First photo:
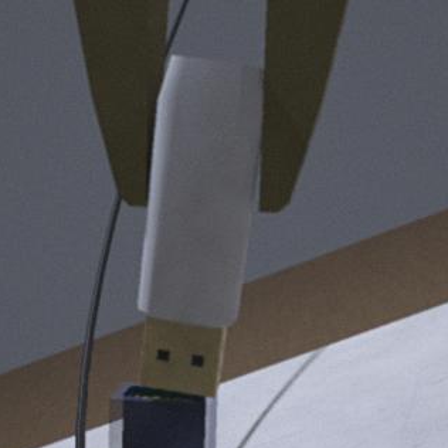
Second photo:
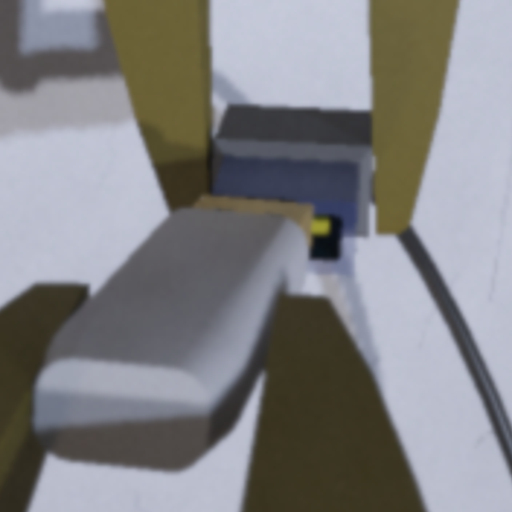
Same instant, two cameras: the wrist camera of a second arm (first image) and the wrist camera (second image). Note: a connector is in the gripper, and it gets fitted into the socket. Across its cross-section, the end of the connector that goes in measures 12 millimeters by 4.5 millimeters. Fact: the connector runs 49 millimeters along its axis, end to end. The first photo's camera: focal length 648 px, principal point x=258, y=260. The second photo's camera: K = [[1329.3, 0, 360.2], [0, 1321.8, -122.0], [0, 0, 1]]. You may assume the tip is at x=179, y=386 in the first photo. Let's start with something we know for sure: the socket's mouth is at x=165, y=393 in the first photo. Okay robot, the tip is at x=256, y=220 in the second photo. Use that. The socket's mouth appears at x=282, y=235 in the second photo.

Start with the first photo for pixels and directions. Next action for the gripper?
Swing the connector's back end 5° left and 7° away from the camera, pivoting on its tip. Move the connector 2.2 mm left and 3.0 mm away from the camera. Then slide it straight in.
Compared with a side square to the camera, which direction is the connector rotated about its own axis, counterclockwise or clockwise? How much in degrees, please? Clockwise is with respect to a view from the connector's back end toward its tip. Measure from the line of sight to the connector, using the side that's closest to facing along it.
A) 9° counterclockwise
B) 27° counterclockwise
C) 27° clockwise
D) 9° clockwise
D
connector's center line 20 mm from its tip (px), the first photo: x=194, y=263
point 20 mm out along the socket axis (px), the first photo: x=168, y=270
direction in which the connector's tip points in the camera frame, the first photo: [-0.14, 0.96, 0.23]
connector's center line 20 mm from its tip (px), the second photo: x=214, y=280
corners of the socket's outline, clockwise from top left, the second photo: x=224, y=209, x=343, y=215, x=341, y=261, x=223, y=256
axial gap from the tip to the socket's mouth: 2.1 mm
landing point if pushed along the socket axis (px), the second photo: x=258, y=212
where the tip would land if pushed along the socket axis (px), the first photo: x=179, y=399
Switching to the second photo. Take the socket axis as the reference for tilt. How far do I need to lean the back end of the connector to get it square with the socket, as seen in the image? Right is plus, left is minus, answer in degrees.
7°
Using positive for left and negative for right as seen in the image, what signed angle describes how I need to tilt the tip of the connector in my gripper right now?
7°
